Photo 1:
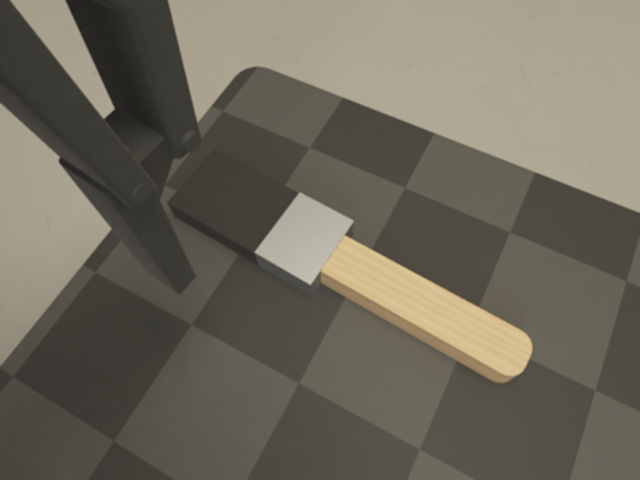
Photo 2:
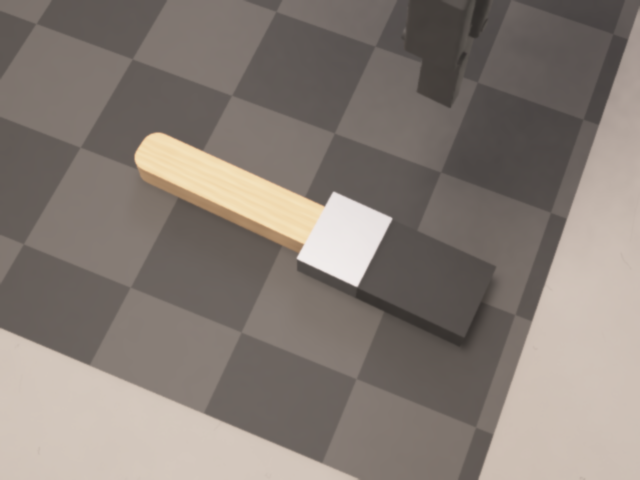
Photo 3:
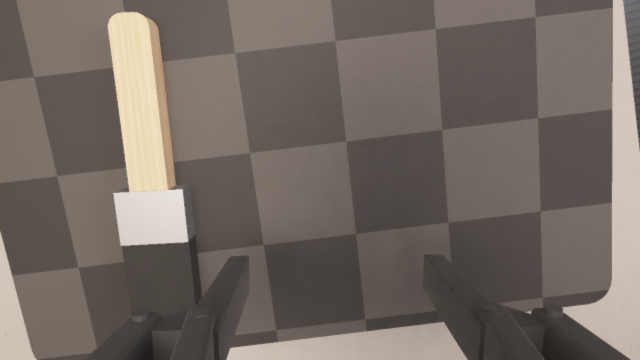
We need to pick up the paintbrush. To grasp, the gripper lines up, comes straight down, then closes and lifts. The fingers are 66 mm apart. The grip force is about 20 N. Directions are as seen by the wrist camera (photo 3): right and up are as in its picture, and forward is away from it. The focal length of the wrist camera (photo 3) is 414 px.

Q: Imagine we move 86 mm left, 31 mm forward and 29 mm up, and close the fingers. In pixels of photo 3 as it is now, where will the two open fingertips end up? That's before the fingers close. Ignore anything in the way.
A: (70, 192) and (217, 192)

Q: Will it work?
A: No

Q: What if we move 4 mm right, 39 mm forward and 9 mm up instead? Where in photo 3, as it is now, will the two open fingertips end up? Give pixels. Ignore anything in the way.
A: (271, 234) and (410, 234)

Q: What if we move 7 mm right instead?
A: (269, 273) and (442, 271)

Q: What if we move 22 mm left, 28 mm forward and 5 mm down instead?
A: (210, 269) and (357, 267)

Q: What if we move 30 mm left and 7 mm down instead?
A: (170, 292) and (345, 290)

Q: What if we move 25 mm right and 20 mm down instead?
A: (315, 325) and (489, 323)

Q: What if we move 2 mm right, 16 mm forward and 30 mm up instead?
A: (260, 193) and (417, 192)

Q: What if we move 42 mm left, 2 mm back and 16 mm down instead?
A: (135, 317) and (313, 315)

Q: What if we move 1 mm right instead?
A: (252, 274) and (426, 272)
